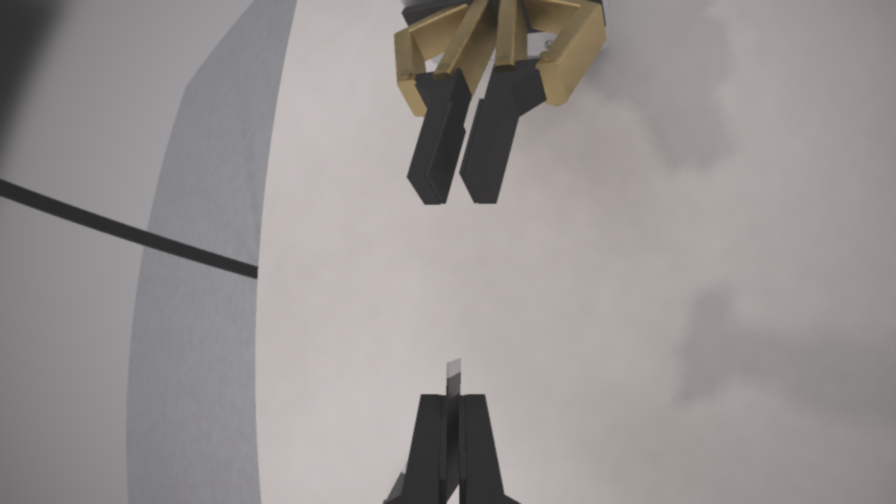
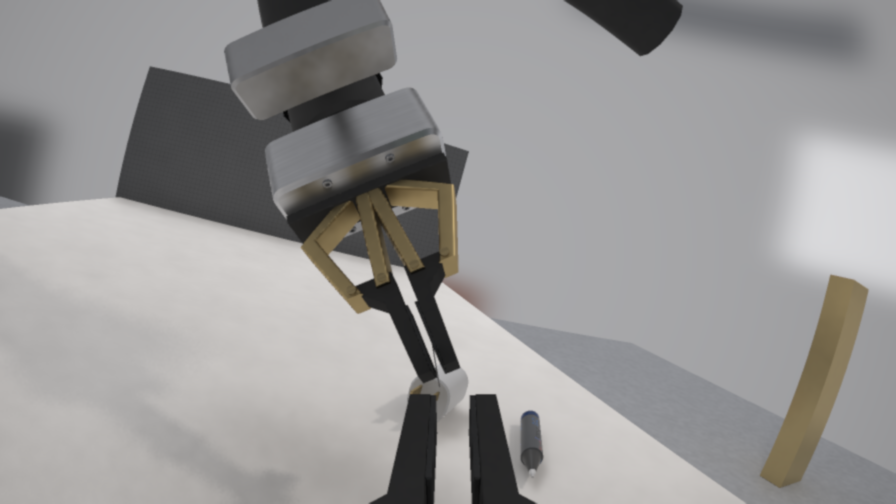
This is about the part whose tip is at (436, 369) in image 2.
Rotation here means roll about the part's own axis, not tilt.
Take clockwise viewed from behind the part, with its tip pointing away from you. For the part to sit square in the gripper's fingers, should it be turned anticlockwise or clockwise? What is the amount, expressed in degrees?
Clockwise, 13.6°
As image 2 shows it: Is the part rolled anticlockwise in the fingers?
No
